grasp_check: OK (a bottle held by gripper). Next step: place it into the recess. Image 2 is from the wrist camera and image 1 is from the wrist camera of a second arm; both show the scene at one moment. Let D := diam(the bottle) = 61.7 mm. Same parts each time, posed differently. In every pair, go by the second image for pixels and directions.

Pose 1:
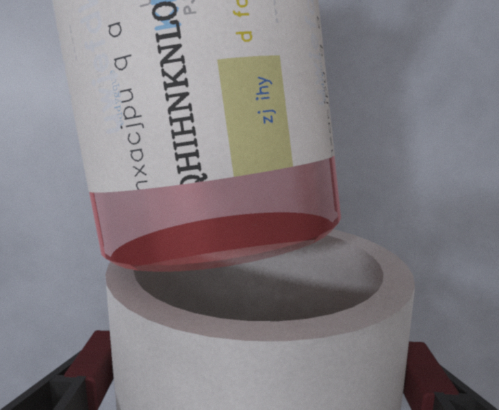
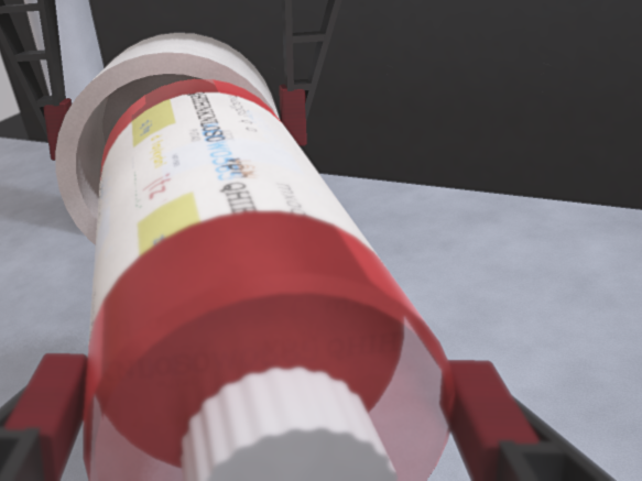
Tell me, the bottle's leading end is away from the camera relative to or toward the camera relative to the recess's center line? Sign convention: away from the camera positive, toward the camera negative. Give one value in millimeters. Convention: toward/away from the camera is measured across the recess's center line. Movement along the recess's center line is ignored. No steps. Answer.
-4
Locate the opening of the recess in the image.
(171, 169)
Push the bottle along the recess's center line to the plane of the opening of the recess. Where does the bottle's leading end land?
(198, 162)

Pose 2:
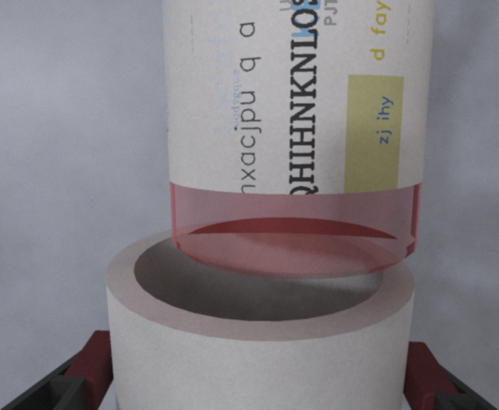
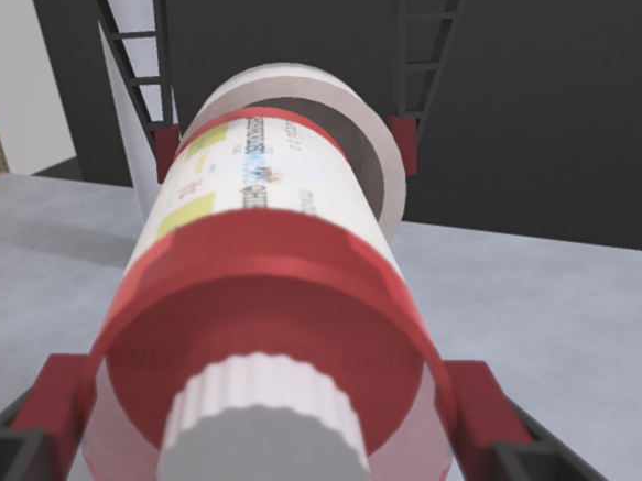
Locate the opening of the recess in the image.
(285, 192)
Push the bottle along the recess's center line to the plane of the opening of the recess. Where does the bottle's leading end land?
(259, 192)

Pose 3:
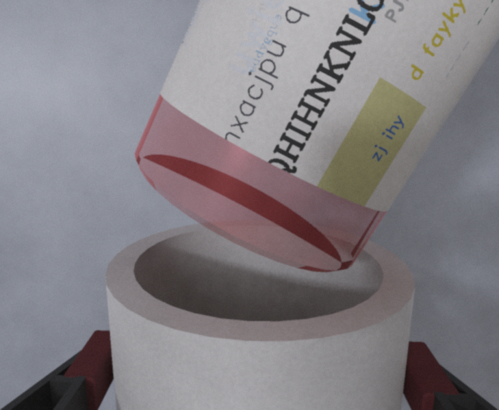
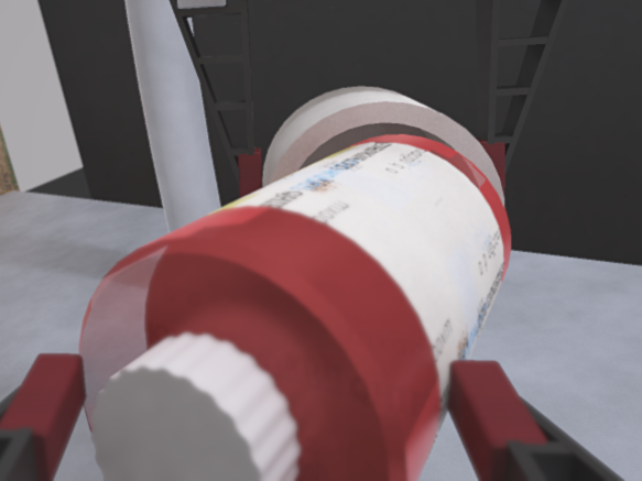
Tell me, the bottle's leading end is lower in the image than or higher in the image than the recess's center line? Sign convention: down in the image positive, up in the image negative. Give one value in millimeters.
-1
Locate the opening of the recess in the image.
(382, 219)
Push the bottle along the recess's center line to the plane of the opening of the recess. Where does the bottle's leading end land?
(392, 217)

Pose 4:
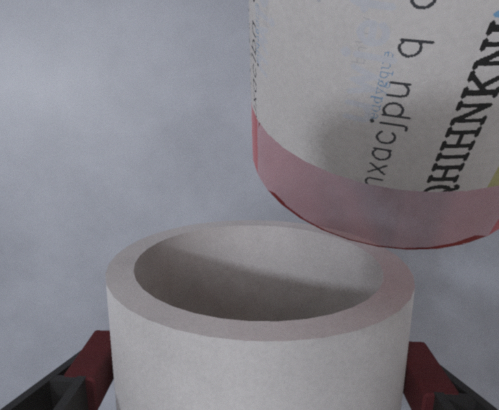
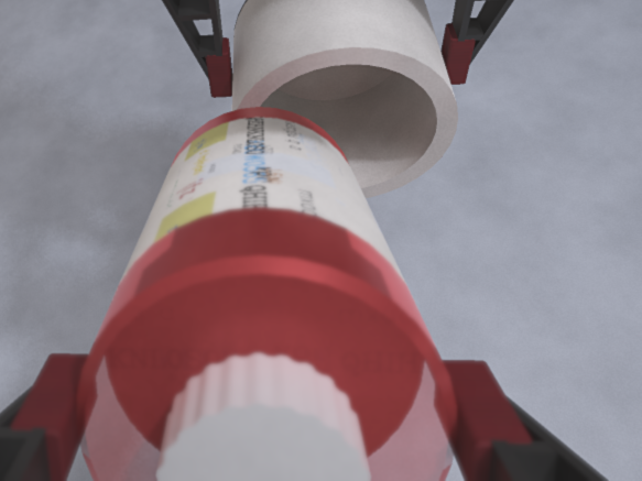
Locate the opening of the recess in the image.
(341, 134)
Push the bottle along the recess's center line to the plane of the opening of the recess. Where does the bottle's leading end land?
(258, 133)

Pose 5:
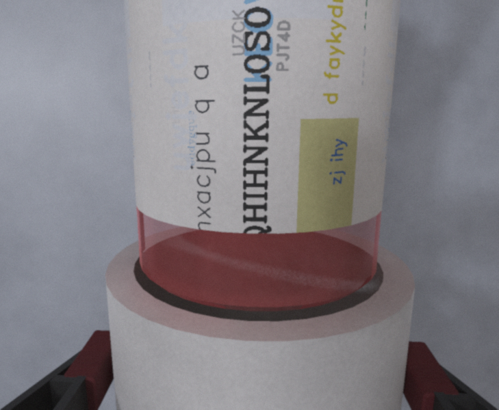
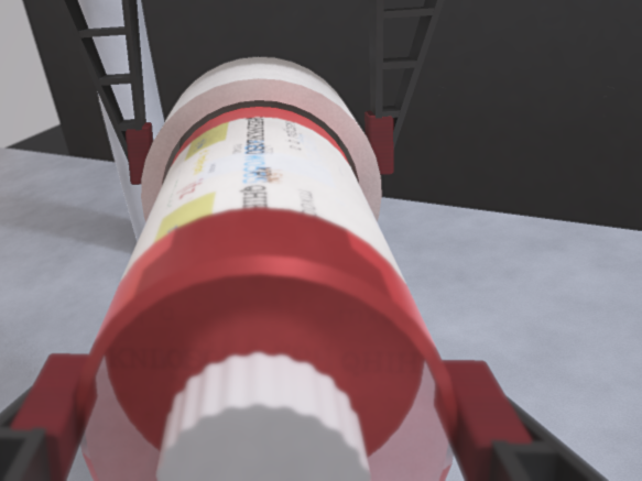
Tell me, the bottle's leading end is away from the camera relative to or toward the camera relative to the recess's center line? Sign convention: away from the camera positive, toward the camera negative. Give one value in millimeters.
0
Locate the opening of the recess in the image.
(259, 197)
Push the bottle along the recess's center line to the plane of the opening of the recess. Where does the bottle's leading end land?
(259, 197)

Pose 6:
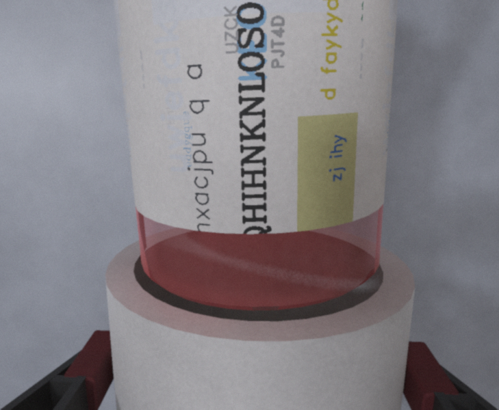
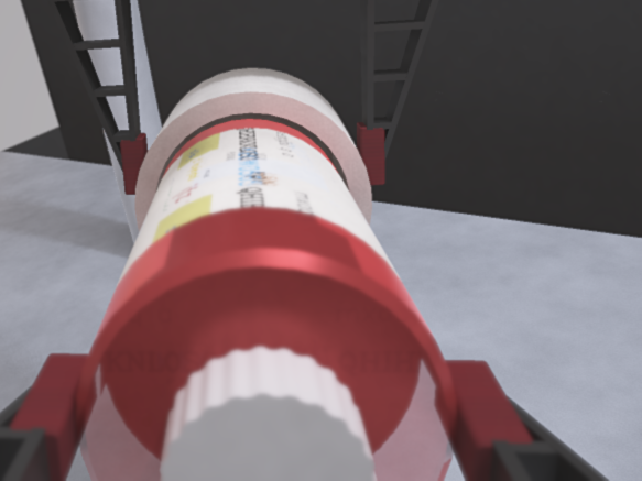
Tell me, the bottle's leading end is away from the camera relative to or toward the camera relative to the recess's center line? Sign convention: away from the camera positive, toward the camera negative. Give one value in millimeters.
0
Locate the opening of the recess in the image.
(251, 208)
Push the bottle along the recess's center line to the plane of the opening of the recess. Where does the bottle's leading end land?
(250, 207)
